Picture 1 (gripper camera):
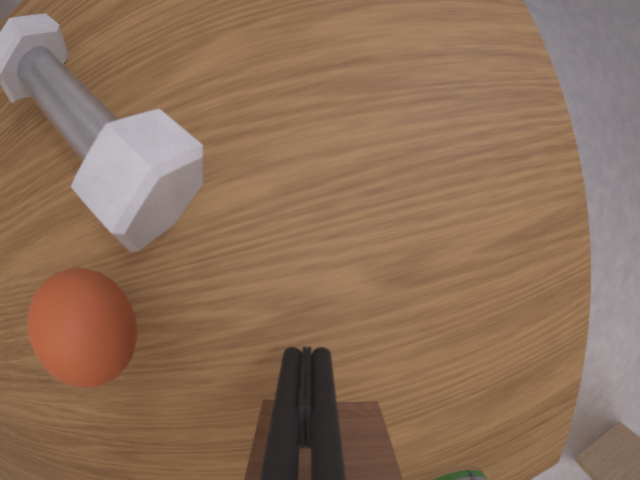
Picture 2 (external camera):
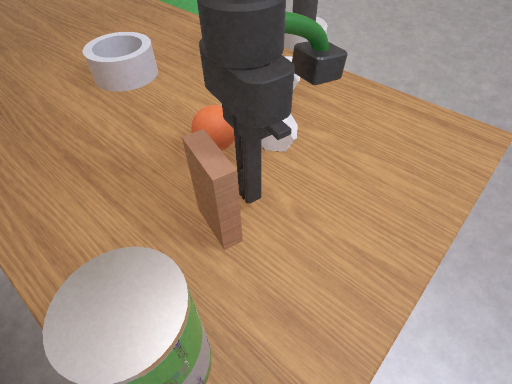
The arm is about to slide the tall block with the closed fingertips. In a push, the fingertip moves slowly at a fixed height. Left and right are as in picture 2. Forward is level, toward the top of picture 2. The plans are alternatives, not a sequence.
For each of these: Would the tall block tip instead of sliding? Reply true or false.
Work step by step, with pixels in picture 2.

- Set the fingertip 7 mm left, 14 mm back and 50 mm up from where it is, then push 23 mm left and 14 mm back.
Center of mass: (214, 192)
Path: (240, 171) to (214, 182)
The push is 63 mm up, and the edge of the base is 10 mm past the center of mass.
Tipping takes table friction over about 0.2, and most tables have more.
Answer: true

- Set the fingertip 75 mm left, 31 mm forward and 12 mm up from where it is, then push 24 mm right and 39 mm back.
Center of mass: (214, 192)
Path: (182, 167) to (199, 194)
The push is 25 mm up, and the edge of the base is 31 mm past the center of mass.
Tipping takes table friction over about 1.2, and most tables have less.
Answer: false
